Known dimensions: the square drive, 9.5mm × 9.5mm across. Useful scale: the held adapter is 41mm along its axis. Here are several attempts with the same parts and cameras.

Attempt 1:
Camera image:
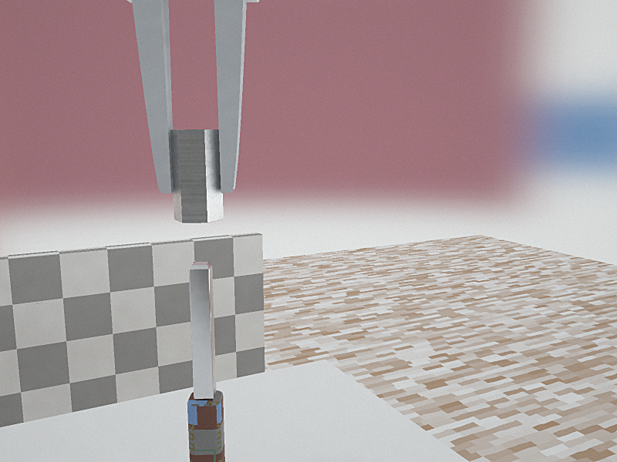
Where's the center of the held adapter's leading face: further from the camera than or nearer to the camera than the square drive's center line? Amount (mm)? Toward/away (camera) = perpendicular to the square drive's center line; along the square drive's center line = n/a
0.0 mm

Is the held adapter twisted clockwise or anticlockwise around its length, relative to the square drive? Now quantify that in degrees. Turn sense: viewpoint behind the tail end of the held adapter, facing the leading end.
0°
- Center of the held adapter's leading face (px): (198, 219)
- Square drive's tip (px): (200, 263)
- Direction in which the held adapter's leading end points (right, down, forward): [0.00, 0.98, 0.18]

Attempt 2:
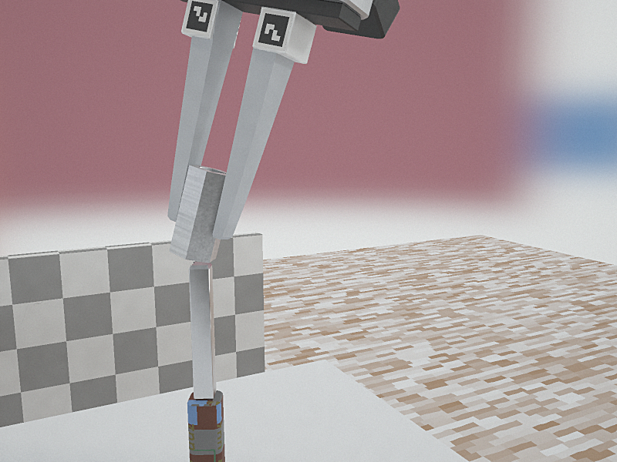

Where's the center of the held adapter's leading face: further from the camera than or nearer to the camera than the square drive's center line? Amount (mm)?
2.1 mm further
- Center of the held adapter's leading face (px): (192, 255)
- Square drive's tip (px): (200, 263)
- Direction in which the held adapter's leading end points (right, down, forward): [-0.26, 0.95, 0.16]

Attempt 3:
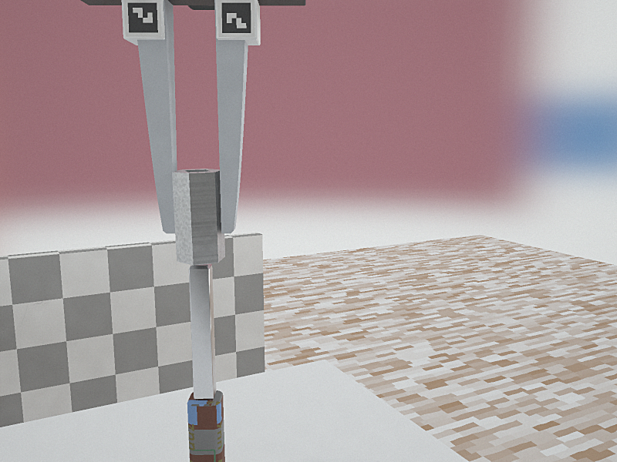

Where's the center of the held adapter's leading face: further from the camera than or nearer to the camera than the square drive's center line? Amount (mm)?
2.0 mm nearer

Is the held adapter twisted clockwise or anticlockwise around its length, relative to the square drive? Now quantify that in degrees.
21° anticlockwise
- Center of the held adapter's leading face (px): (201, 259)
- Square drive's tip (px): (200, 263)
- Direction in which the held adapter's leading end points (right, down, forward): [0.01, 0.98, 0.20]

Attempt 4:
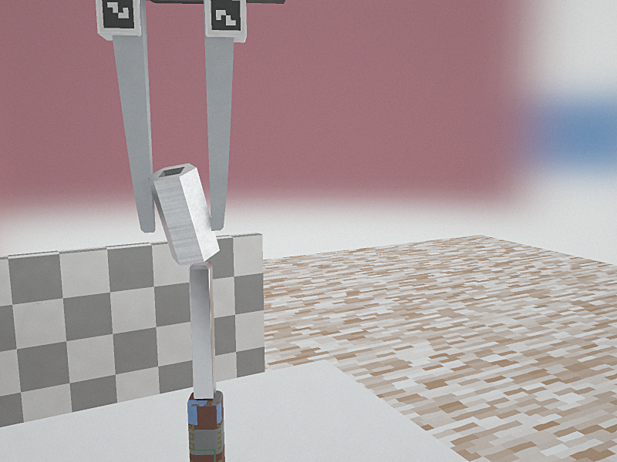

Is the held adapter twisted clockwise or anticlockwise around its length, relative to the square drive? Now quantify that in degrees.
3° clockwise
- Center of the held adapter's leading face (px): (196, 254)
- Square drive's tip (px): (200, 263)
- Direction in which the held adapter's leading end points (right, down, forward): [0.19, 0.90, 0.39]
